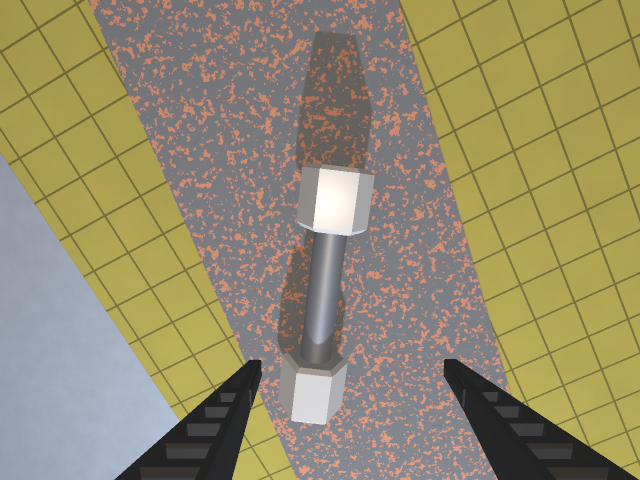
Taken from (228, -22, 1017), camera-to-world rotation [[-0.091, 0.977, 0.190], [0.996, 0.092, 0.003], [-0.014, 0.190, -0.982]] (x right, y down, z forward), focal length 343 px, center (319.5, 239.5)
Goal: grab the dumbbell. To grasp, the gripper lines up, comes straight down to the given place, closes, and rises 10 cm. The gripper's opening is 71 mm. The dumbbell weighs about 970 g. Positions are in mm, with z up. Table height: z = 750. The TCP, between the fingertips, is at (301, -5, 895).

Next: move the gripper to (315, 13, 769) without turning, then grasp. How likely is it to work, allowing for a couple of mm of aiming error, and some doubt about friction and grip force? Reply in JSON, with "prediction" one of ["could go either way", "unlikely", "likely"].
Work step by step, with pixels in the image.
Open fingertips: (313, 294) and (407, 293)
Their height above the table: 19 mm
Way in: a finger hits the dumbbell at (312, 304).
Answer: {"prediction": "unlikely"}

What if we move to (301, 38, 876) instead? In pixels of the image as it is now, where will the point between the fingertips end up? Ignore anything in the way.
(443, 352)

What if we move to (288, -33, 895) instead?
(282, 328)
